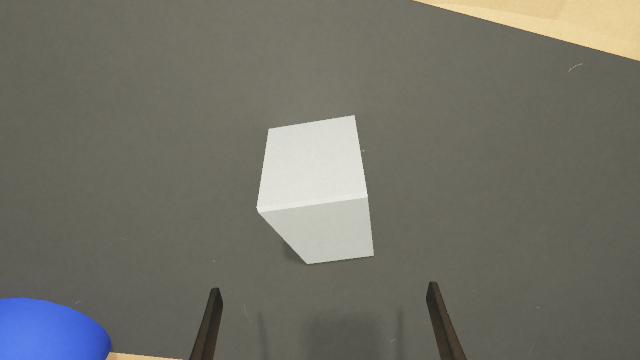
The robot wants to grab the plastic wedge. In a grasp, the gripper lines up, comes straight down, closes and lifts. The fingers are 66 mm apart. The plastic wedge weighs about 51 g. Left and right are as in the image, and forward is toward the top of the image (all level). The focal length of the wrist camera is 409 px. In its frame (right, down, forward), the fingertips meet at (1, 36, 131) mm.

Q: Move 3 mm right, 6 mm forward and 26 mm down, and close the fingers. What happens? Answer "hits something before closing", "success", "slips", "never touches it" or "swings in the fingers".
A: success

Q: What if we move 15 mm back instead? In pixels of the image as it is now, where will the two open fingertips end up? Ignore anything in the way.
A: (227, 322) and (420, 316)

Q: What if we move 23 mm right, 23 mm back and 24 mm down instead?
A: (297, 277) and (462, 273)

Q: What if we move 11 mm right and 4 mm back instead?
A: (257, 302) and (459, 297)

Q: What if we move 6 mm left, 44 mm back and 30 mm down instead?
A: (234, 298) and (382, 294)

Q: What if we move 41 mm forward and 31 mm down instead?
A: (218, 133) and (427, 127)

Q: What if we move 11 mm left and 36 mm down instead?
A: (210, 217) and (379, 212)
